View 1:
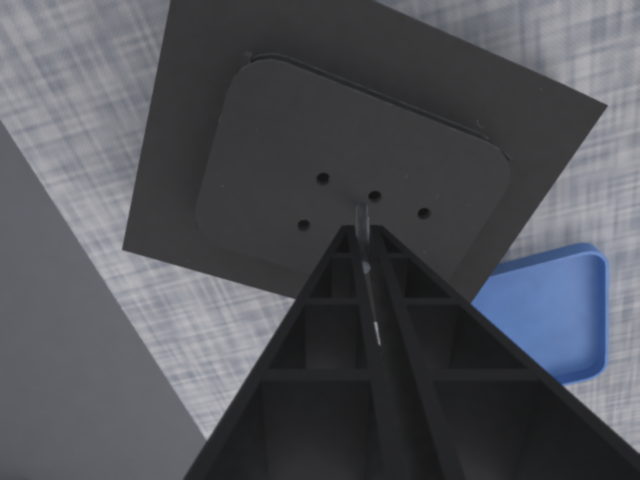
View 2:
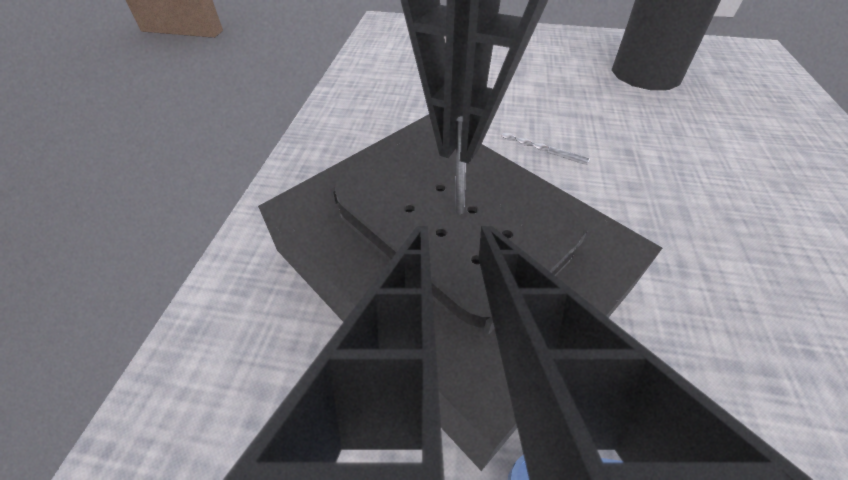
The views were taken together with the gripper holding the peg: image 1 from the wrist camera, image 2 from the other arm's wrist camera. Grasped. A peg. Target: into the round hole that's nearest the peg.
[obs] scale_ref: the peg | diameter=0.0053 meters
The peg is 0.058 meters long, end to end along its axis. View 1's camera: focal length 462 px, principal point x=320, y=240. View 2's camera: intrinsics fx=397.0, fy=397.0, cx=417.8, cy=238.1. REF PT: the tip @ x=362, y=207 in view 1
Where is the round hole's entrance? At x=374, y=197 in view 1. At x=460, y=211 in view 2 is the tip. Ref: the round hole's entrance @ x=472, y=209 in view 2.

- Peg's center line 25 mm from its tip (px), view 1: x=362, y=229
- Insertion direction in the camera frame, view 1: [-0.03, -0.52, 0.86]
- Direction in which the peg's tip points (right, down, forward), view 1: [0.08, -0.45, 0.89]
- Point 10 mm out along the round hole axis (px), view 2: x=474, y=196
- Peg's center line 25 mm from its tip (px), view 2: x=460, y=175
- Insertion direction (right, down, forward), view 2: [0.00, 0.65, 0.76]
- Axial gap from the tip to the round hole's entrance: 0.4 mm
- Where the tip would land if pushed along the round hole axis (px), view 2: x=459, y=211
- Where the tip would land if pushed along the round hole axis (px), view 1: x=362, y=207

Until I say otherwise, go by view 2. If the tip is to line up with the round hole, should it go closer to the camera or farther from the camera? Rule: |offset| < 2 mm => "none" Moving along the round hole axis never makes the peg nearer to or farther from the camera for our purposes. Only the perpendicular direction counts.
Farther

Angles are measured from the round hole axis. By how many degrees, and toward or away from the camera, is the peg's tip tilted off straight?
6 degrees, toward the camera.

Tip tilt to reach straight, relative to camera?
6° away from the camera.

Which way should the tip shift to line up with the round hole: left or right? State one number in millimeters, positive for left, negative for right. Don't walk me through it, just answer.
-6.9

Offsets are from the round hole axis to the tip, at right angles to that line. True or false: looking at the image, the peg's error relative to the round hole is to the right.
False

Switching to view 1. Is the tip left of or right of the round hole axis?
Left

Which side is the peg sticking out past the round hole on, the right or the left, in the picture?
left
